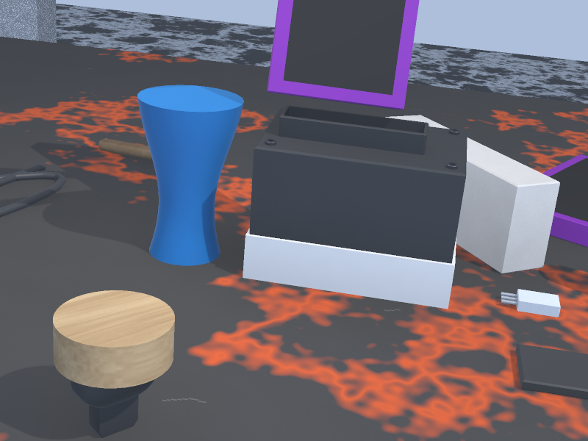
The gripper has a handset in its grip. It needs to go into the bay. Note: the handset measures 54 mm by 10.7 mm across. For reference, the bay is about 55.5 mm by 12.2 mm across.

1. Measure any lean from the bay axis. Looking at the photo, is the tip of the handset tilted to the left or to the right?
To the left.
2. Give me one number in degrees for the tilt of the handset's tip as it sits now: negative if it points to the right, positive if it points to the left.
+2°
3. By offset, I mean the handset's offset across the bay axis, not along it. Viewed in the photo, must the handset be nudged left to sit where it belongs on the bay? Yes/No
No
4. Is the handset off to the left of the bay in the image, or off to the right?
It's off to the left.
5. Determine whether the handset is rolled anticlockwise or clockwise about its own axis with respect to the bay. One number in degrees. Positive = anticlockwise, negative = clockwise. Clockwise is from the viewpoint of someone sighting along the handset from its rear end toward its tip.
+13
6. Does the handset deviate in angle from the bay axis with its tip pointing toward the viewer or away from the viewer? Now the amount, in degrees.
20 degrees toward
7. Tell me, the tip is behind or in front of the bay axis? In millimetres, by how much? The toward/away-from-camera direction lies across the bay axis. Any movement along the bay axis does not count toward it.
1.7 mm behind
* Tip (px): [334, 100]
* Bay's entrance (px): [354, 119]
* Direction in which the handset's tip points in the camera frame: [-0.13, 0.99, 0.10]
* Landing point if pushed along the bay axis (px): [333, 115]
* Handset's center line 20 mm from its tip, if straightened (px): [339, 51]
